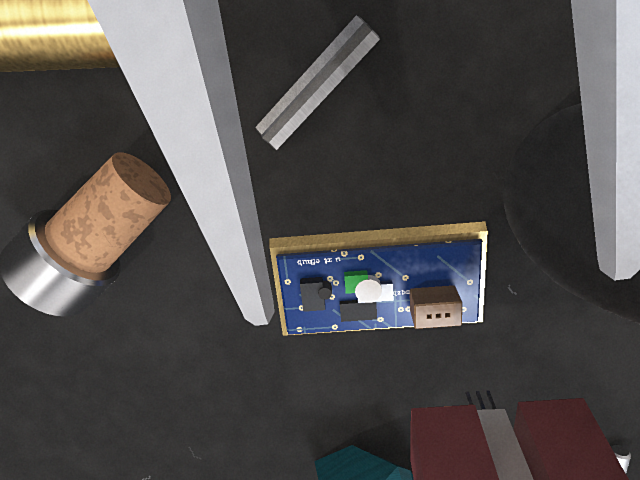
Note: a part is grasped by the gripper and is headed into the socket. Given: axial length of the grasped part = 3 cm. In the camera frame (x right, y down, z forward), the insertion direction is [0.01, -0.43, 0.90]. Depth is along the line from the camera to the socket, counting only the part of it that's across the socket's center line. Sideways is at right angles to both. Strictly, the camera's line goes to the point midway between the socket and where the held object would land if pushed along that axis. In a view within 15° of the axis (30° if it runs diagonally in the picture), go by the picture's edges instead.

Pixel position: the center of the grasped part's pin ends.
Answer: (477, 392)

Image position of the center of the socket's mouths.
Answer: (438, 315)

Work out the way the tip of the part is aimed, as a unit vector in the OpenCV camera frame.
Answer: [0.05, -0.41, 0.91]

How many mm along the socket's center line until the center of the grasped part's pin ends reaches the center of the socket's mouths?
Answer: 19 mm

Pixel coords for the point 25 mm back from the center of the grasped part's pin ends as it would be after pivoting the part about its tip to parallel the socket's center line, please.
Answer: (510, 477)

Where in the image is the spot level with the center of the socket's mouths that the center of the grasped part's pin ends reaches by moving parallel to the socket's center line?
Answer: (459, 346)

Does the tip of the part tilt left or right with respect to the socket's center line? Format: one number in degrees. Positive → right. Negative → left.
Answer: 1

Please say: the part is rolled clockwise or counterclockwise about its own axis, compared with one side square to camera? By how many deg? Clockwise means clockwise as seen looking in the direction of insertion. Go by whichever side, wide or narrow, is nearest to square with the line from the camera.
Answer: clockwise, 17°

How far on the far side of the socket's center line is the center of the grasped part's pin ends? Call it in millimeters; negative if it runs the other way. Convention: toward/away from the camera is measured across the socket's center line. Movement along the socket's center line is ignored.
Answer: 12

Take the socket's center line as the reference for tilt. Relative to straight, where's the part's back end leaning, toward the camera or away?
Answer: It's leaning toward the camera.

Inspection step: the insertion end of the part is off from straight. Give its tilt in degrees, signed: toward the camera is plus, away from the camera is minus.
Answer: -2°

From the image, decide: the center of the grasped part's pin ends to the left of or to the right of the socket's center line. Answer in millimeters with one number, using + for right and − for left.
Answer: 3

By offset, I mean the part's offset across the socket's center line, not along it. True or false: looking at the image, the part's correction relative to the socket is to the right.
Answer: False
